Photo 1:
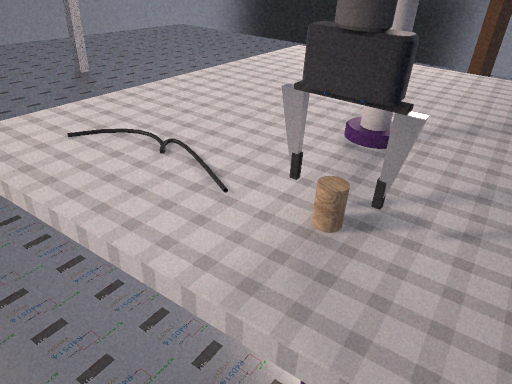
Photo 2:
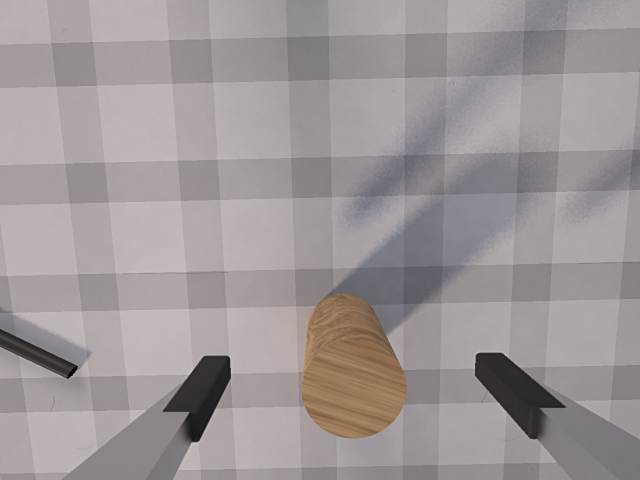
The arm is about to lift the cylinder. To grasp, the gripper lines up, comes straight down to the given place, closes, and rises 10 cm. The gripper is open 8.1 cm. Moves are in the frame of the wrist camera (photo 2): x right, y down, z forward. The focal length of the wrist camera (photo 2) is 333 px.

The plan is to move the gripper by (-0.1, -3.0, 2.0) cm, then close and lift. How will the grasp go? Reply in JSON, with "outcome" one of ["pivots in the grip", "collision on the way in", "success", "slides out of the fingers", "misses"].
{"outcome": "misses"}

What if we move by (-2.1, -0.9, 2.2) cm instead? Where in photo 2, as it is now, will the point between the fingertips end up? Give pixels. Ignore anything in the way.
(295, 323)
